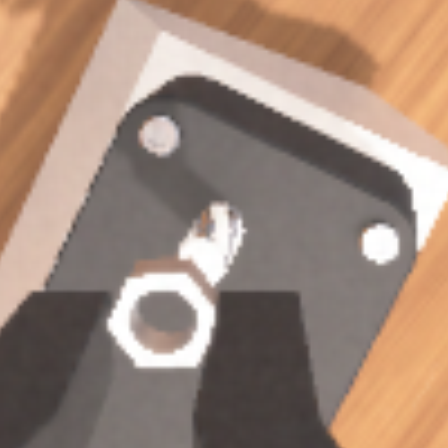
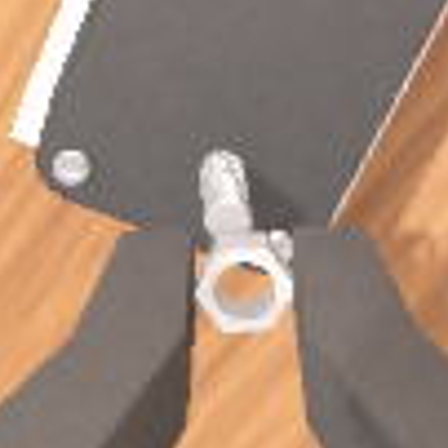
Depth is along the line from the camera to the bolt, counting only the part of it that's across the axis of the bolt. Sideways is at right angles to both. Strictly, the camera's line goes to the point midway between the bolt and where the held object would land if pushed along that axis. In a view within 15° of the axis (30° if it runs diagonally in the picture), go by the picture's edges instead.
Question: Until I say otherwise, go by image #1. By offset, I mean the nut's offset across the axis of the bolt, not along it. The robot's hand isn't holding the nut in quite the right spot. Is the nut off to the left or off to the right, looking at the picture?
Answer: It's off to the left.
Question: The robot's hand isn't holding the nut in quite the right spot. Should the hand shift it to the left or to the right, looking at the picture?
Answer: It should shift it to the right.
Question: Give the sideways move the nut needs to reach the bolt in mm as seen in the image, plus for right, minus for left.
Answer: +1 mm
